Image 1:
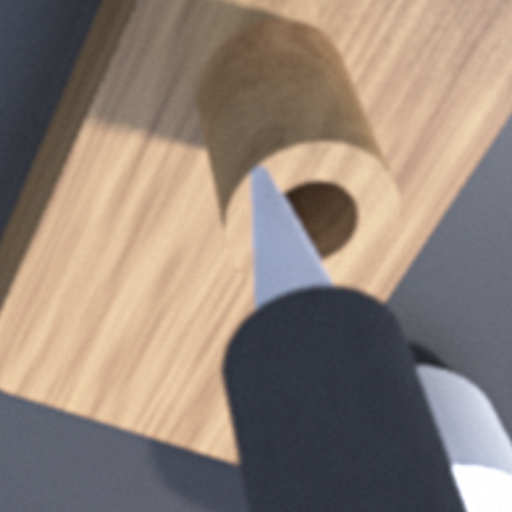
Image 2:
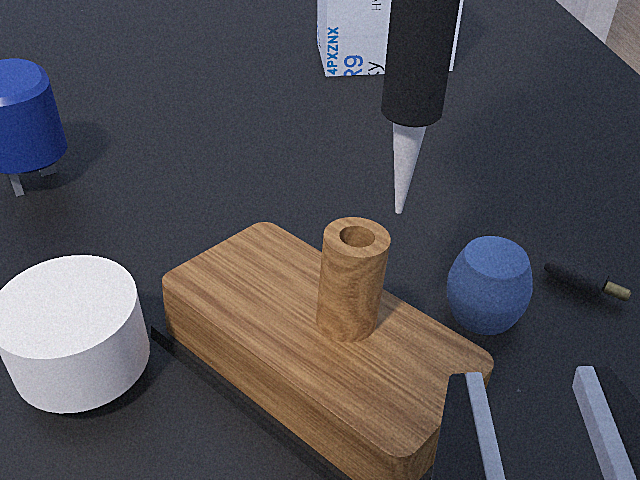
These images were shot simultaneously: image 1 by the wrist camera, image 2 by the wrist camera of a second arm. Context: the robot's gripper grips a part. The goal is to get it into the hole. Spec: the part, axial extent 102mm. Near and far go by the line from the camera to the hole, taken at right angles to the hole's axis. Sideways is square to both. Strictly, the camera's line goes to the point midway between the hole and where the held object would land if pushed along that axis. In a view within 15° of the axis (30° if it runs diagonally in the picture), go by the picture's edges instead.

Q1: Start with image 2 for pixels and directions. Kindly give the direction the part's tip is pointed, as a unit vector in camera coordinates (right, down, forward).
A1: [-0.03, 0.79, 0.61]
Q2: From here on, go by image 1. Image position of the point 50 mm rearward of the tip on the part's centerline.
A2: (337, 450)
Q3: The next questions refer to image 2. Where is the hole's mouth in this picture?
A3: (357, 236)
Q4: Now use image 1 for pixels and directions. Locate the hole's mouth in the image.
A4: (311, 222)
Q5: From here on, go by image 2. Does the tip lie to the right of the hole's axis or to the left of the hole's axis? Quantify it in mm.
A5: Right, 12.3 mm
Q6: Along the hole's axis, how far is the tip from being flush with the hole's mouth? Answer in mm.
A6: 7.7 mm
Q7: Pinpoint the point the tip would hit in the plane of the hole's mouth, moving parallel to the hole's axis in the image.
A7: (395, 230)
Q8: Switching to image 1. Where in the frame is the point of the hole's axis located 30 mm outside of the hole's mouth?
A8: (353, 357)
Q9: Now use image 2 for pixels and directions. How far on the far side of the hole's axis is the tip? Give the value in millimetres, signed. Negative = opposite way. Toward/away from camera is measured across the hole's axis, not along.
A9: 6.7
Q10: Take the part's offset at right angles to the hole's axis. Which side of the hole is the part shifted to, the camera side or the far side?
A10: The far side, 6.7 mm.
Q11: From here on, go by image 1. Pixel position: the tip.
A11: (259, 174)
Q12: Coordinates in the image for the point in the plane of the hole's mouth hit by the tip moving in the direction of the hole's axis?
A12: (251, 144)
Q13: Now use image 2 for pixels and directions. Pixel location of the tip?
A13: (398, 211)
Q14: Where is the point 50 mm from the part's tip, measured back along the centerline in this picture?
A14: (416, 67)
